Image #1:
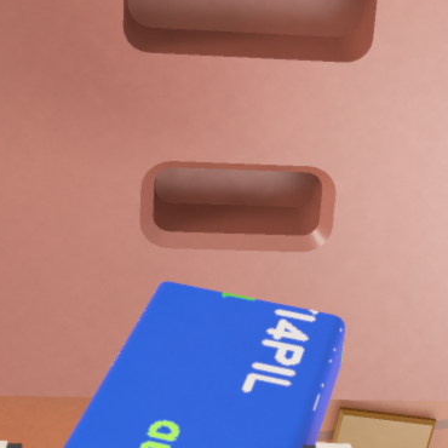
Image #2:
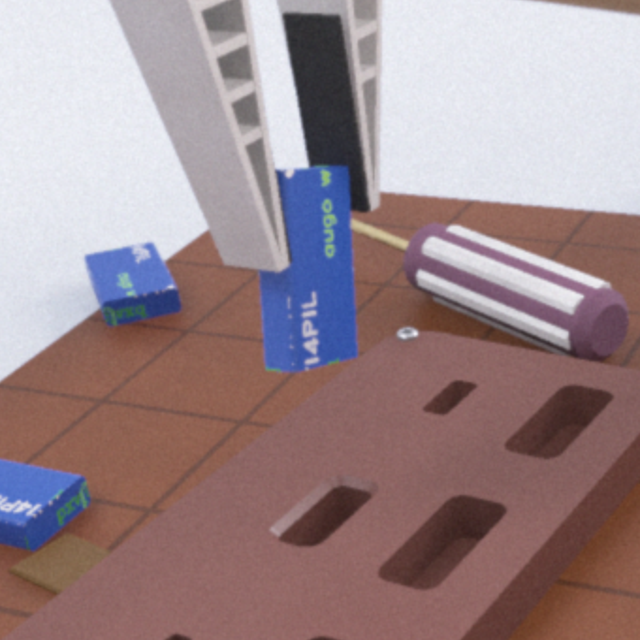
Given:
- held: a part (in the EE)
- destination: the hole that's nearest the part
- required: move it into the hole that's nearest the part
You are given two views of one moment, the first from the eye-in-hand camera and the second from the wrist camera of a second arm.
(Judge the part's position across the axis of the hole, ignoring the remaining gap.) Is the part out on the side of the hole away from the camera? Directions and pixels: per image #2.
No
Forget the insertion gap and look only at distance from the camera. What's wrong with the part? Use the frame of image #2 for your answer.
Too close to the camera.
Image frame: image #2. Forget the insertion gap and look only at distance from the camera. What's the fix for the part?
Move it away from the camera.
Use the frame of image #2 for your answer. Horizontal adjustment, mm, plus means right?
-2.1 mm
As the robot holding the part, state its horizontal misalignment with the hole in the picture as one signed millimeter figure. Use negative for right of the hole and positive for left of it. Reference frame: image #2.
-2.1 mm
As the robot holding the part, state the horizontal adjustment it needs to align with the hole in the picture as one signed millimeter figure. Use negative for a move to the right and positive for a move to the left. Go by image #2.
+2.1 mm
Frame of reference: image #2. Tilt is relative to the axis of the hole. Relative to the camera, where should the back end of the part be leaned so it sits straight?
Toward the camera
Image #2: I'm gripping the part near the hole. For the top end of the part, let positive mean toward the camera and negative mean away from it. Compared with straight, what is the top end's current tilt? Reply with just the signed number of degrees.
-18
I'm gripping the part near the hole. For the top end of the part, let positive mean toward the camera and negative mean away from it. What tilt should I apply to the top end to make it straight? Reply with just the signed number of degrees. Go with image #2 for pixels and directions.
18
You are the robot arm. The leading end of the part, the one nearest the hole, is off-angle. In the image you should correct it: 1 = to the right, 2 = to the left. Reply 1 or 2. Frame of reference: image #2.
1
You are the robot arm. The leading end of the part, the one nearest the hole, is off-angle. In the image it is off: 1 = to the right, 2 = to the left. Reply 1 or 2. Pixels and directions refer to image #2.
2
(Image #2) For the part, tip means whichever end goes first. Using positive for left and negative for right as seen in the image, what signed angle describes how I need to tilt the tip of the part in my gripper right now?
-5°
